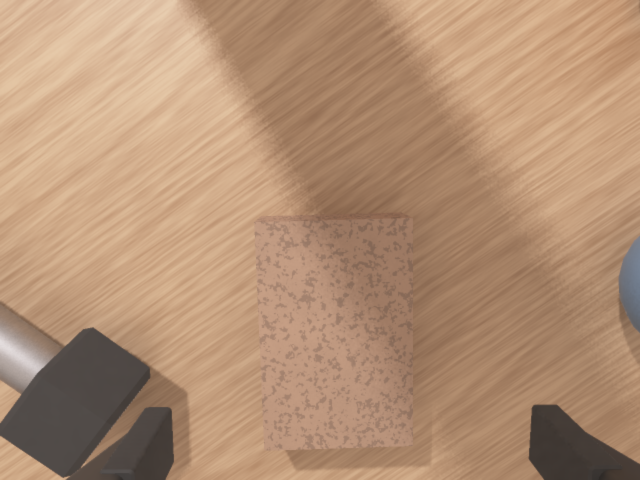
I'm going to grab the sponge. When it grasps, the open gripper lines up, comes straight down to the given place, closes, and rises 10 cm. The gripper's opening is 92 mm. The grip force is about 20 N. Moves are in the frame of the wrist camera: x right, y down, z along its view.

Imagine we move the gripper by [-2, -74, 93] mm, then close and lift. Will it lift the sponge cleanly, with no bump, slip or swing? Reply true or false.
false
